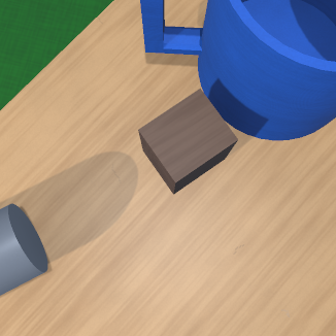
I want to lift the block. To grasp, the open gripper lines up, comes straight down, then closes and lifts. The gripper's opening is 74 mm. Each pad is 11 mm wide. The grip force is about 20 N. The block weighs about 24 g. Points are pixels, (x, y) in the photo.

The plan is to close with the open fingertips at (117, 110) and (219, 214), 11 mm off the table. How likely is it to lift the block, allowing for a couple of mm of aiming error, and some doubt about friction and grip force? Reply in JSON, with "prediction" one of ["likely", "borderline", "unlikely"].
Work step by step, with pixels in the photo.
Way in: clear.
The fingers overlap it by 31 mm from their tips.
Width at the pads: 29 mm
Once gripped, the pads press on it about 5° from head-on.
Weight: about 24 g
Center of mass: (185, 145), 12 mm horizontally from the middle of where it's gripped
The pads can hold that.
Answer: {"prediction": "likely"}
